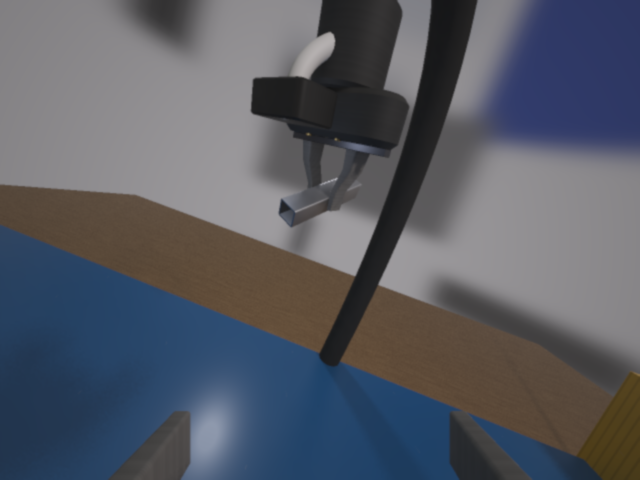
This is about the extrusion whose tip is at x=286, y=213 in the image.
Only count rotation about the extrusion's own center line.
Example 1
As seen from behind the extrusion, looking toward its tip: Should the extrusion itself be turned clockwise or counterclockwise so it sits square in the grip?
Clockwise
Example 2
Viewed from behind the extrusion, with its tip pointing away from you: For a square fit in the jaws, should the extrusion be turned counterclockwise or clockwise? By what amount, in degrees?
Clockwise, 21 deg
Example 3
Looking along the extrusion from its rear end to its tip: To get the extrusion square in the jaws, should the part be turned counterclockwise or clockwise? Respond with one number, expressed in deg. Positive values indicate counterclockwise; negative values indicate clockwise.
-21
